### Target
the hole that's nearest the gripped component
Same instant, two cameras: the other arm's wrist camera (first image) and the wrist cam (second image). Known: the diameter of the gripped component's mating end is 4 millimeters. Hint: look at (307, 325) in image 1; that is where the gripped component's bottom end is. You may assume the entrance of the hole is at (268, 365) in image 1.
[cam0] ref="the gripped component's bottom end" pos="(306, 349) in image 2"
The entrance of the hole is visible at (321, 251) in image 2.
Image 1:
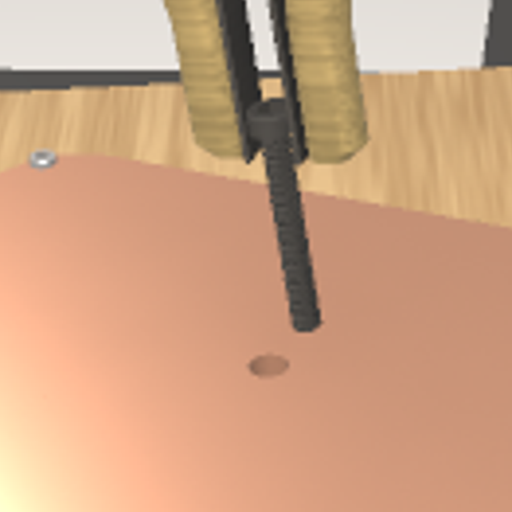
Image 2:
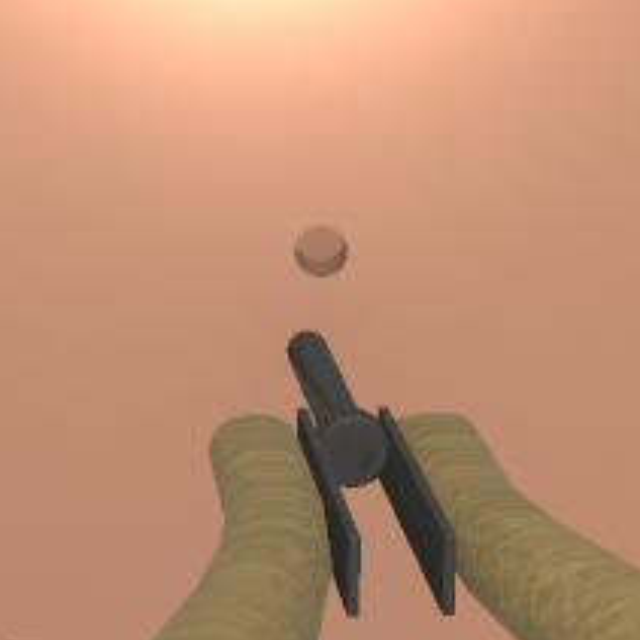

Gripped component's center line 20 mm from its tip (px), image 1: (283, 188)
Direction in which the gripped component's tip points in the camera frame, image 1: [0.17, 0.85, 0.50]
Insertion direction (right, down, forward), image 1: [0.08, 0.83, 0.55]
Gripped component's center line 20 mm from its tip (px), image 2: (335, 412)
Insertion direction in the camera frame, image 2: [0.07, -0.17, 0.98]
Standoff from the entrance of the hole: 0 mm
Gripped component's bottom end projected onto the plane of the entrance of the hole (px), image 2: (306, 348)
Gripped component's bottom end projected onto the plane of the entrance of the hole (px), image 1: (307, 327)
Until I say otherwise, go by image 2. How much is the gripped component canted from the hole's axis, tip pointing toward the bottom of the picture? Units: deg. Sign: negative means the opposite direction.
-0.4
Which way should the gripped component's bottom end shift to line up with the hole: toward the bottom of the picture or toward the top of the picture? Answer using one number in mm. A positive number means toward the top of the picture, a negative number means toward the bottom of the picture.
10
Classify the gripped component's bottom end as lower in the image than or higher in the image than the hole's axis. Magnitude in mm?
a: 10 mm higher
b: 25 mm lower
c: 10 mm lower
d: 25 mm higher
c
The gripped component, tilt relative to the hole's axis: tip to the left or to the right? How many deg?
6.0° left
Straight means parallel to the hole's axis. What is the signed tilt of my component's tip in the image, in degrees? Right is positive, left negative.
-6.0°
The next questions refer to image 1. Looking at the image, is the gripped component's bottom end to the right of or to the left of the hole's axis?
Right
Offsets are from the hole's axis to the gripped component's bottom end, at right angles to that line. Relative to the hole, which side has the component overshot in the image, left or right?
Right
